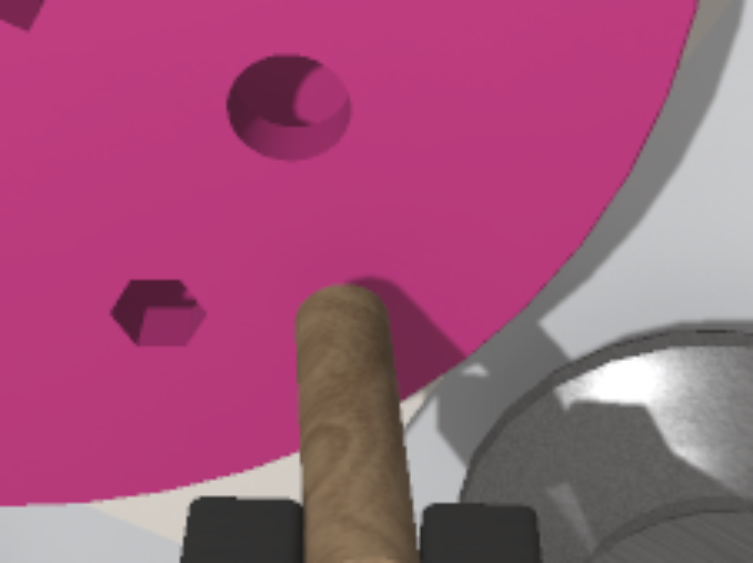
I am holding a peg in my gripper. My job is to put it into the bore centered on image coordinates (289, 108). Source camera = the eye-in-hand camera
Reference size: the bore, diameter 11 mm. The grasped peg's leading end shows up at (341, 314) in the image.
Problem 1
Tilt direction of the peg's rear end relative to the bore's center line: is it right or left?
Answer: right

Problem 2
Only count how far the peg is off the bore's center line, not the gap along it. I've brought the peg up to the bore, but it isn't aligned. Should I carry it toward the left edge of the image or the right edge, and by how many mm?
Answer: The left edge, 6 mm

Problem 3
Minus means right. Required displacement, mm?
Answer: 6 mm

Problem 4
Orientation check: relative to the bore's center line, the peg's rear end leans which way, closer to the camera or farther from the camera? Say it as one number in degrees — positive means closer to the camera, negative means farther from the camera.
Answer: +1

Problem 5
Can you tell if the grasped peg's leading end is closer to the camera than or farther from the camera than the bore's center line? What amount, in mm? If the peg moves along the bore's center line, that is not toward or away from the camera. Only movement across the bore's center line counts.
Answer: farther, 19 mm

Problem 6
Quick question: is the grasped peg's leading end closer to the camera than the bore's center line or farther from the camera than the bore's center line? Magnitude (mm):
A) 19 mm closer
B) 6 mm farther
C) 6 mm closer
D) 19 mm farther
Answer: D

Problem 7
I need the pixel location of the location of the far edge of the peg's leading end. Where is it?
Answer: (338, 342)

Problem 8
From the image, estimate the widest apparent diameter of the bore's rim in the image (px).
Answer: 125 px

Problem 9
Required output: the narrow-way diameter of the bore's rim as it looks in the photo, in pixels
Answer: 106 px

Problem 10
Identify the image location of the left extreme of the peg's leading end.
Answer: (306, 313)

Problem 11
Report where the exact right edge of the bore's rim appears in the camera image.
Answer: (351, 113)

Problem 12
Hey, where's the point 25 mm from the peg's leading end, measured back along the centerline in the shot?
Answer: (359, 528)

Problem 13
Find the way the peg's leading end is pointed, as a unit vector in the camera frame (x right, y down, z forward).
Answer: [-0.07, -0.44, 0.90]

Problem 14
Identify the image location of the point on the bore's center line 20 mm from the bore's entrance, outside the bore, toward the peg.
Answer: (272, 247)

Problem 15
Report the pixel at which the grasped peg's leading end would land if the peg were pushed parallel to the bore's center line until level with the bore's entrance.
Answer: (343, 282)
